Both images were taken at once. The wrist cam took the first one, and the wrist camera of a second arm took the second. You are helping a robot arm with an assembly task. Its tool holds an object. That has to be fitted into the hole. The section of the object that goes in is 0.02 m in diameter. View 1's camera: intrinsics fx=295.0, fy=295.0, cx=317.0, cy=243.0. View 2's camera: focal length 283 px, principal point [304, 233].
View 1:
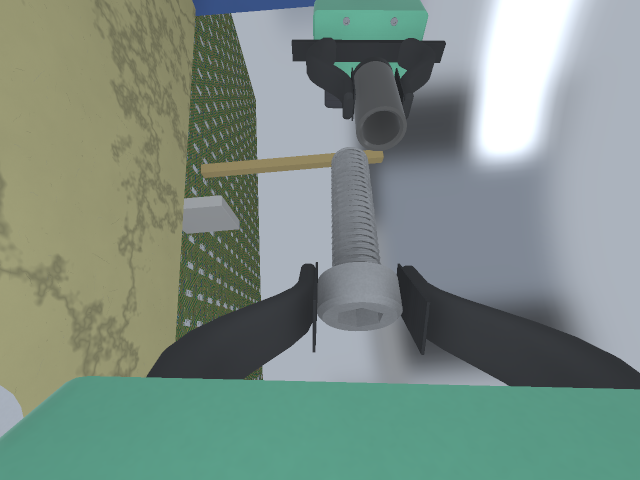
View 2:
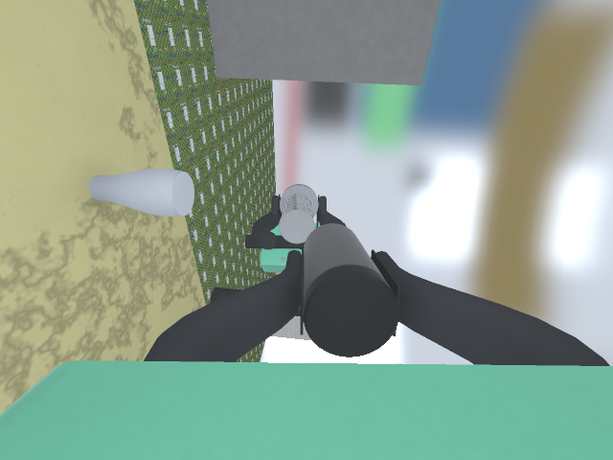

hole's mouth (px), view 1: [381, 130]
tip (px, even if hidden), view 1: [349, 161]
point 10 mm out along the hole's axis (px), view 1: [383, 141]
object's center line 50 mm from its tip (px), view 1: [354, 234]
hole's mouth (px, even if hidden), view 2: [331, 250]
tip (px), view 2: [296, 227]
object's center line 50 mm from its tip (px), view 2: [298, 210]
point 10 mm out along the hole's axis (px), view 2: [330, 244]
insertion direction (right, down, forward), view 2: [0.00, 0.26, -0.97]
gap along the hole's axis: 18.2 mm
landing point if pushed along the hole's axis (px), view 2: [295, 236]
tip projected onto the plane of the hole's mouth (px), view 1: [348, 141]

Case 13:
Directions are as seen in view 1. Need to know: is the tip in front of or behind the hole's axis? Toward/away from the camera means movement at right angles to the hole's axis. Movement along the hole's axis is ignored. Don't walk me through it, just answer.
behind

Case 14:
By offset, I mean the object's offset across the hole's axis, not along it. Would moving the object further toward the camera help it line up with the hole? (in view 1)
Yes

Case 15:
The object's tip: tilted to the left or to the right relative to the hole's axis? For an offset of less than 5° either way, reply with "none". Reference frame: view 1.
none

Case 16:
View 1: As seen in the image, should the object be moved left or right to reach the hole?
Right
